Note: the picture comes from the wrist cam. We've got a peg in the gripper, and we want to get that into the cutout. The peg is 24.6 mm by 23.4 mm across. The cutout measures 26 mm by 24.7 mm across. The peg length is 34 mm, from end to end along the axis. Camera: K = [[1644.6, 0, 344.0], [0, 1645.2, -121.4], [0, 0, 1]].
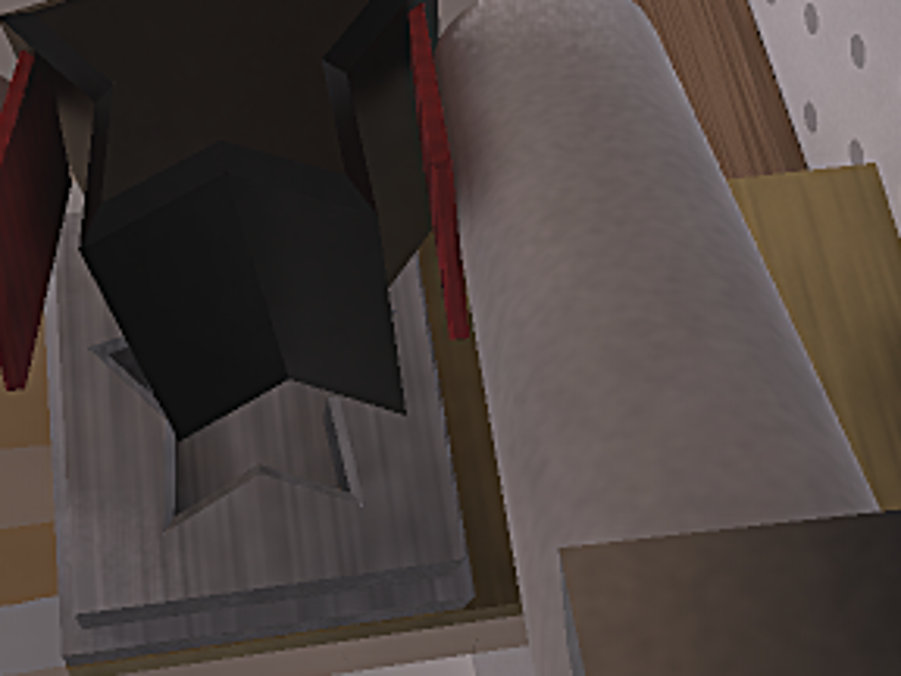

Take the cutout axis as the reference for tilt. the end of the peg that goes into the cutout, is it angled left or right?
right
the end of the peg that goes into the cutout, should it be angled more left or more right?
left
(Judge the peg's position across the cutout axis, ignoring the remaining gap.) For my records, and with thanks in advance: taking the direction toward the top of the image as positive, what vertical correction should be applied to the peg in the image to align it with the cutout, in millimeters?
+3.8 mm
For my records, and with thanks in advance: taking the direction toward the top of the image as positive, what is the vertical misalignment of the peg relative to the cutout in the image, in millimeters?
-3.8 mm
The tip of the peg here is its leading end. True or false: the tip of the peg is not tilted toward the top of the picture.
True
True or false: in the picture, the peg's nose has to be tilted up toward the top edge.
True
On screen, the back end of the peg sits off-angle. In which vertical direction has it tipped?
Up
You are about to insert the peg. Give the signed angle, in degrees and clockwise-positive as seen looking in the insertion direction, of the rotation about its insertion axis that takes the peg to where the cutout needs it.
-3°
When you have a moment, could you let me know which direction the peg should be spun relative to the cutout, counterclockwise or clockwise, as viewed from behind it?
Counterclockwise
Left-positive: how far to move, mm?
1.8 mm
